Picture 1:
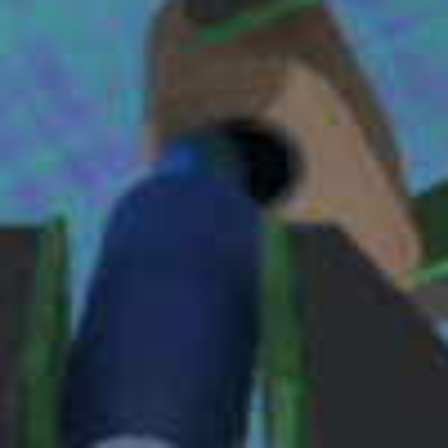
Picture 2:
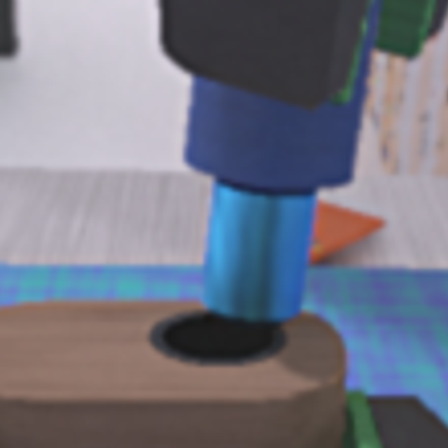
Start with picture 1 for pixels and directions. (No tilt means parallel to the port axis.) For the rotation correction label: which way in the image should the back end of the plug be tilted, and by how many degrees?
Right, 6.7°

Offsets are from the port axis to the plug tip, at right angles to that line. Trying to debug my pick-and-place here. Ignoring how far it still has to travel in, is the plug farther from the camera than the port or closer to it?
Closer

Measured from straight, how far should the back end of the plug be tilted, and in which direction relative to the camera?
3.1°, away from the camera

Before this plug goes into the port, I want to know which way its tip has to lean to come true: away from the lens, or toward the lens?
Toward the lens

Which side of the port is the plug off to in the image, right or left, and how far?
Left, 4.1 mm
